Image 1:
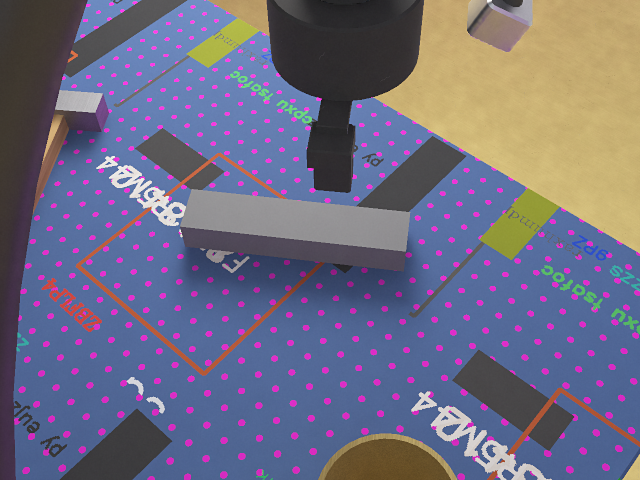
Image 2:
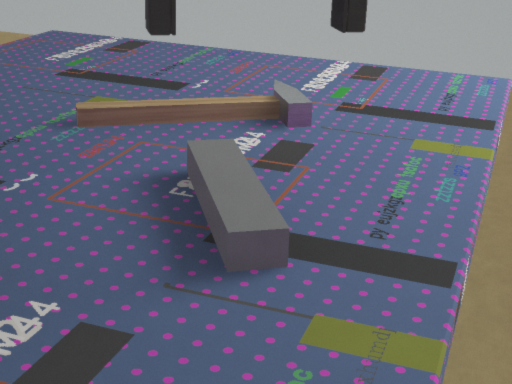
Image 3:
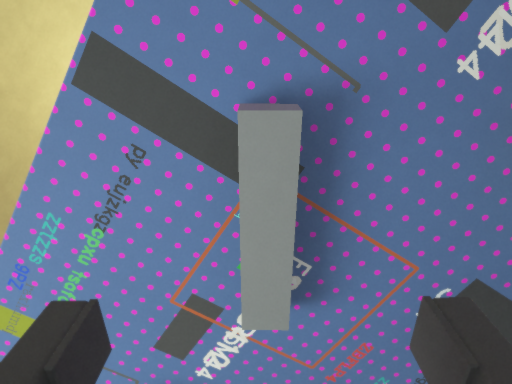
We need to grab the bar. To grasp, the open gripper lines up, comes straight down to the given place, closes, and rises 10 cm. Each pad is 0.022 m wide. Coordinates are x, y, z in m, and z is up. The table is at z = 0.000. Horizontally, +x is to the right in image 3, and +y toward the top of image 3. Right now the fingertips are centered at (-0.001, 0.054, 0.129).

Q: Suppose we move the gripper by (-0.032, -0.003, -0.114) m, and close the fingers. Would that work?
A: No.
